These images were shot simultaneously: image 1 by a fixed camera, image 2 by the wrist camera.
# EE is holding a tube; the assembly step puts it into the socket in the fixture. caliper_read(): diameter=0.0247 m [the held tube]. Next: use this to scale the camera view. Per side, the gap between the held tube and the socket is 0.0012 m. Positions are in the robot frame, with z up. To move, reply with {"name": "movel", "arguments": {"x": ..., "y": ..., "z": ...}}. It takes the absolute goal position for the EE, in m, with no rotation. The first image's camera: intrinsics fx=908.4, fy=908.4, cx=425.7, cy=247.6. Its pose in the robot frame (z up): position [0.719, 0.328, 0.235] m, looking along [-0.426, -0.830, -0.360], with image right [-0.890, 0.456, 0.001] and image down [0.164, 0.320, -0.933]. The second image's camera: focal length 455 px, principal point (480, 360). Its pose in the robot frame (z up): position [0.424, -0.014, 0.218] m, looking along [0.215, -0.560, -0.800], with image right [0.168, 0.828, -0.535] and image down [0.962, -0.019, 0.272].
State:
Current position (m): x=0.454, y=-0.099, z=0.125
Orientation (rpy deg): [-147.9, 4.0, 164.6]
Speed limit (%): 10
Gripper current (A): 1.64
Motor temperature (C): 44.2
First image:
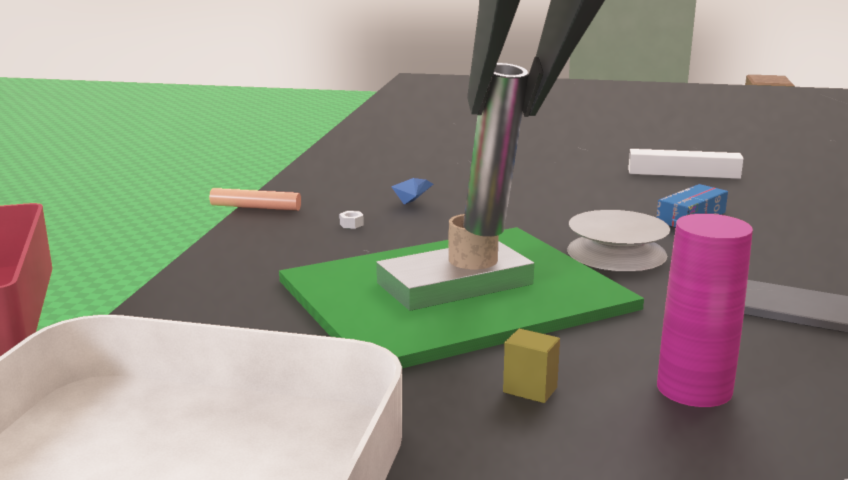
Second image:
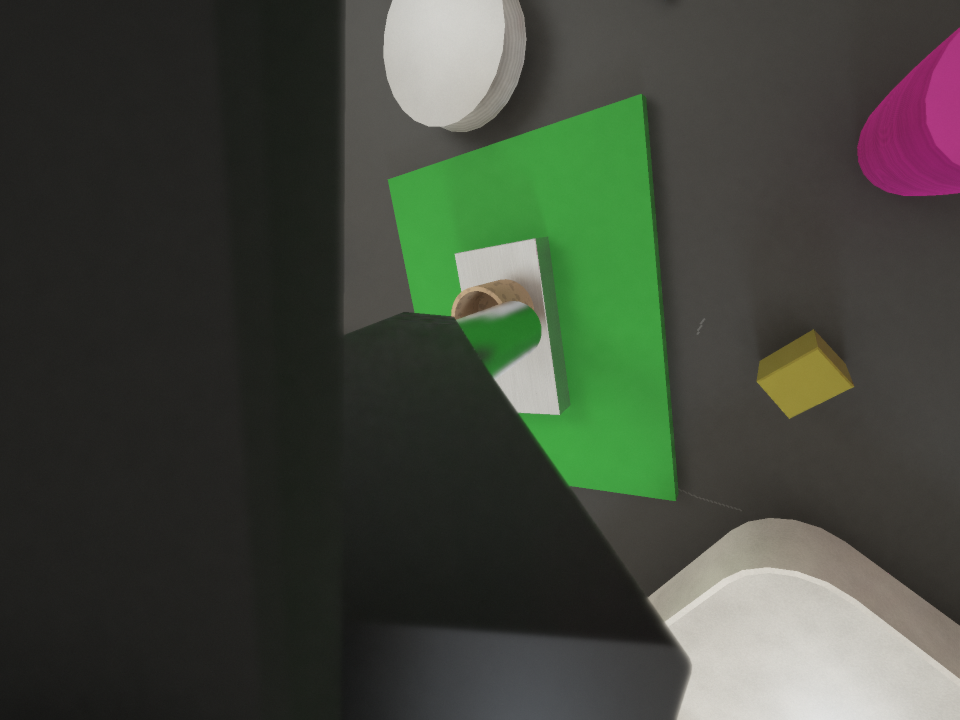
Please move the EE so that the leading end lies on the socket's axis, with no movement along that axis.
{"name": "movel", "arguments": {"x": 0.449, "y": -0.118, "z": 0.125}}
